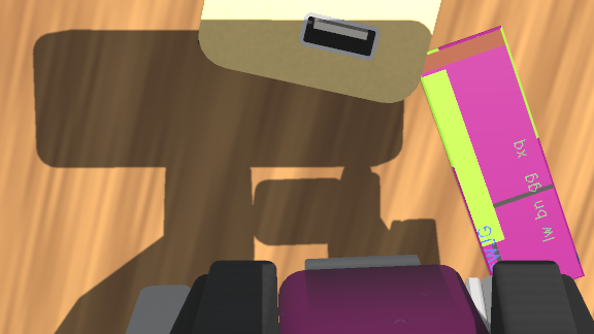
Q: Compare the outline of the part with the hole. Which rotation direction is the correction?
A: Clockwise
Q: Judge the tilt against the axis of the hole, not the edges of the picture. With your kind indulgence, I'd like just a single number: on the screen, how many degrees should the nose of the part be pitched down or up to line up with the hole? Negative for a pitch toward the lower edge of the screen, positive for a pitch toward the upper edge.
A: +6°
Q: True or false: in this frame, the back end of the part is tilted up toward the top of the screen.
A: True
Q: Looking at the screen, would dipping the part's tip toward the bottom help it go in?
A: No
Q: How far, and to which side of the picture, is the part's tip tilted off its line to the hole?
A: 3° to the left
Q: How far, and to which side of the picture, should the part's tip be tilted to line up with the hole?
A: 3° to the right
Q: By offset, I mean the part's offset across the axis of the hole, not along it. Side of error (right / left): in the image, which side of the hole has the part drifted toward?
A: Right
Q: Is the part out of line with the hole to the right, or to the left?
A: right
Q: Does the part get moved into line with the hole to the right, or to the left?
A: left
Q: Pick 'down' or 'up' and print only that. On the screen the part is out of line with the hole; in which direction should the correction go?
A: up
